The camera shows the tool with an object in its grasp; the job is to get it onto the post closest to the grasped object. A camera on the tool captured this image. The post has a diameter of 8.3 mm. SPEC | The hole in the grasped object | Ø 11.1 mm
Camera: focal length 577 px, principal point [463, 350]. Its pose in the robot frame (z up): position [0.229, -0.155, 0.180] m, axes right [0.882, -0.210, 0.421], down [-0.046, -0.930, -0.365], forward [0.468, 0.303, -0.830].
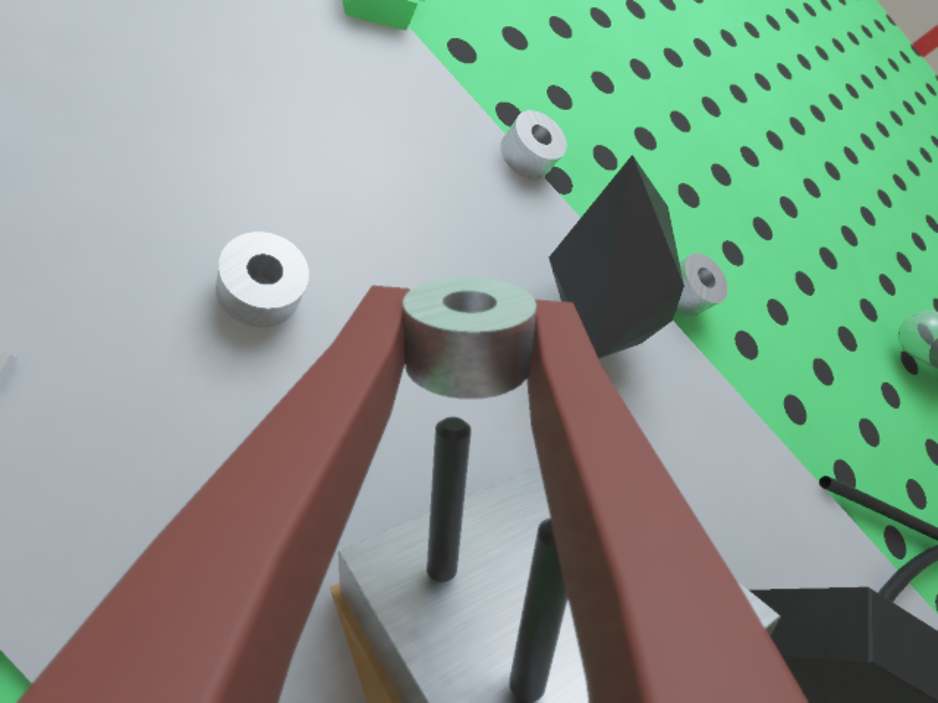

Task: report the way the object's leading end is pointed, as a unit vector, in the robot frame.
[0.17, -0.66, -0.73]
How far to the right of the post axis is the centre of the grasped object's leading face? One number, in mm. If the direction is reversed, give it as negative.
2
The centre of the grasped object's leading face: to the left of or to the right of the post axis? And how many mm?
2 mm right
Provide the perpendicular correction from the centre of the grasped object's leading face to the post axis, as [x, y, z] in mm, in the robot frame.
[-1.7, 0.5, -0.7]
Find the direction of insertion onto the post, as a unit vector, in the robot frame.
[0.12, -0.65, -0.75]
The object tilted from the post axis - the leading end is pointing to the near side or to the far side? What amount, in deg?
0°
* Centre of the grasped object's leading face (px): [467, 365]
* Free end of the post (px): [453, 423]
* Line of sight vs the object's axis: 60°
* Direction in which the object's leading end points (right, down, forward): [-0.02, 0.87, 0.48]
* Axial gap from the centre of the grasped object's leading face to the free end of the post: 16 mm
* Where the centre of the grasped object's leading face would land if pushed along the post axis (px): [462, 424]
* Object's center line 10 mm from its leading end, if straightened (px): [471, 323]
